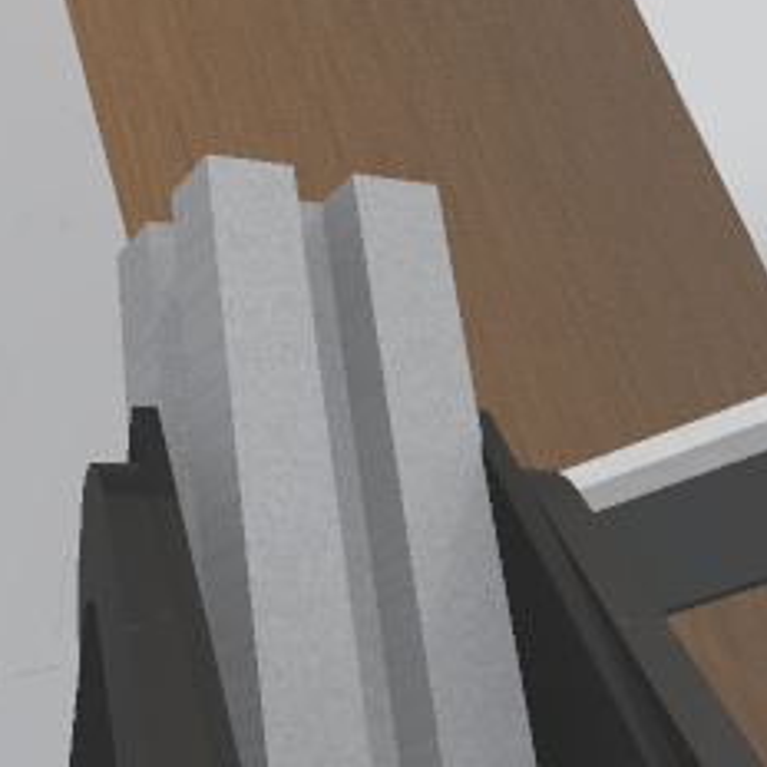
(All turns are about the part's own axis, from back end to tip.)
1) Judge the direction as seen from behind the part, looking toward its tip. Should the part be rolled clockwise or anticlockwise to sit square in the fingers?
anticlockwise
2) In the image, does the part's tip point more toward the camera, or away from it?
away
